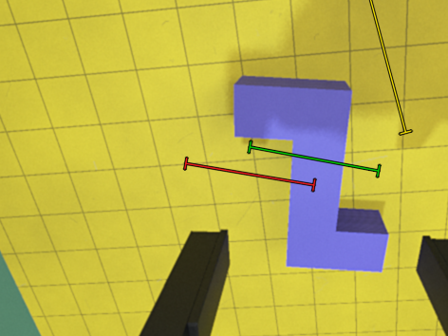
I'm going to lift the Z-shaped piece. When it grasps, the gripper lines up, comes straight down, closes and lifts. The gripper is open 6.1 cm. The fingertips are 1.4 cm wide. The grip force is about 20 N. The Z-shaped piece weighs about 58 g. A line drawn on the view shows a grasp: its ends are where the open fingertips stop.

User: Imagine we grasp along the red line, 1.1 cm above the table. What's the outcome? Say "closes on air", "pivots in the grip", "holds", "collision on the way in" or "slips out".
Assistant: collision on the way in
